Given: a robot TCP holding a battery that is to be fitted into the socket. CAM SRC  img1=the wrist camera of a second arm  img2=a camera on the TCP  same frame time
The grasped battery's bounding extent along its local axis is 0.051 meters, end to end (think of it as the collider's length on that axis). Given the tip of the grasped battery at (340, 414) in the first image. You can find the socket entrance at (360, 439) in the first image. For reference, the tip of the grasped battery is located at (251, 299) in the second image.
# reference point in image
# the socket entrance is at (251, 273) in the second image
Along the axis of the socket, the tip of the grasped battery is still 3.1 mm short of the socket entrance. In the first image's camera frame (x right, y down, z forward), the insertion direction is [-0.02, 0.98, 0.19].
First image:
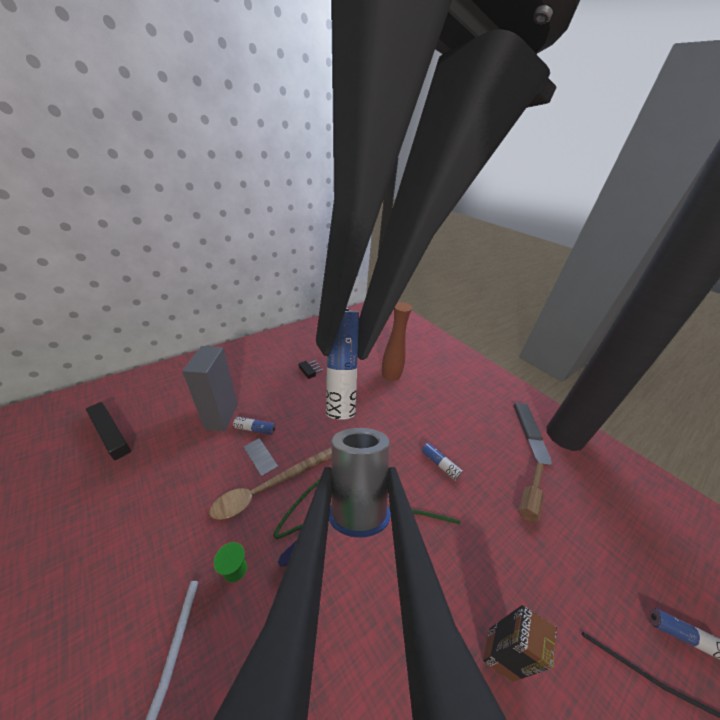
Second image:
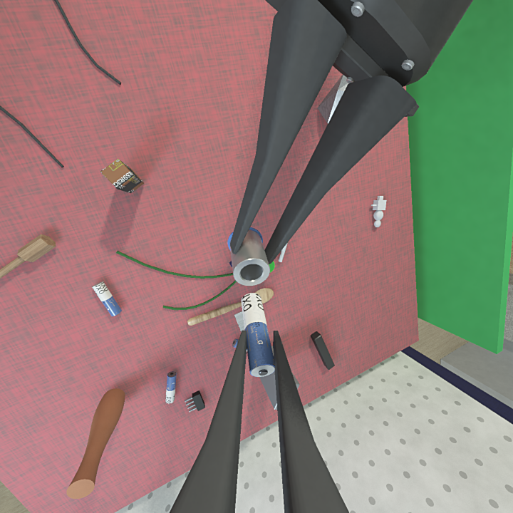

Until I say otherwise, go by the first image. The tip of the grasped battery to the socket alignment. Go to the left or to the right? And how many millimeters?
right, 9.2 mm

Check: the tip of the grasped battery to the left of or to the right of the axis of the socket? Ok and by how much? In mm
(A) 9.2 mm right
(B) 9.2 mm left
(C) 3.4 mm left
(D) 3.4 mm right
B

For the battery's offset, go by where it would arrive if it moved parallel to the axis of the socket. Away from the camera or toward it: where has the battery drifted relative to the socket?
Away from it

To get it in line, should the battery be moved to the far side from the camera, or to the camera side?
To the camera side, 20.9 mm.

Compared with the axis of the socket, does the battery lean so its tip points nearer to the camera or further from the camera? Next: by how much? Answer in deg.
further, 1°

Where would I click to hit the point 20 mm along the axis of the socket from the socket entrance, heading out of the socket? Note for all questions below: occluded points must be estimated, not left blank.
(361, 393)

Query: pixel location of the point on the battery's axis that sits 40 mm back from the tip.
(343, 332)

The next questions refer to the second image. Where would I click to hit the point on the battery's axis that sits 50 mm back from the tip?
(263, 371)

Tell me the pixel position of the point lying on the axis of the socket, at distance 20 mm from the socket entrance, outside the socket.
(256, 296)

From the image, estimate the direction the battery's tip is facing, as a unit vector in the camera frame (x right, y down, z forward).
[-0.14, -0.61, 0.78]

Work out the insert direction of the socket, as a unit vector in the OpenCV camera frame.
[-0.16, -0.63, 0.76]

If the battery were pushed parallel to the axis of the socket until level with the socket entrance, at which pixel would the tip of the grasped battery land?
(250, 296)

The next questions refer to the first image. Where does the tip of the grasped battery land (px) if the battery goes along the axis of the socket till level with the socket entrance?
(340, 420)

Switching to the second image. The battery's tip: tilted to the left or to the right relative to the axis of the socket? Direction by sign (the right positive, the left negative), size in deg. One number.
1

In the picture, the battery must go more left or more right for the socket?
More right

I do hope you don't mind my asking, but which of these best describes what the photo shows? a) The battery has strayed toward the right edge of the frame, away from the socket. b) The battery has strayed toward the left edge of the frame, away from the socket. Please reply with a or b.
b
